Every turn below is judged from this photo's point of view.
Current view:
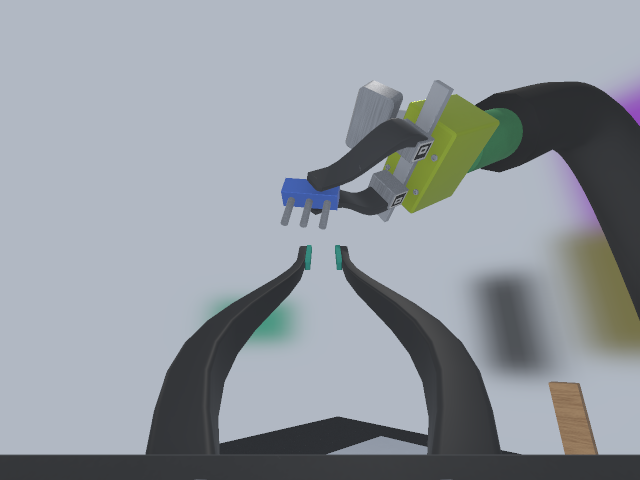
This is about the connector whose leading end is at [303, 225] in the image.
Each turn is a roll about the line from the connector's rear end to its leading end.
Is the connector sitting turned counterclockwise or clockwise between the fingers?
Counterclockwise
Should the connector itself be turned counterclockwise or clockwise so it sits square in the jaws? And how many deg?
Clockwise, 12°
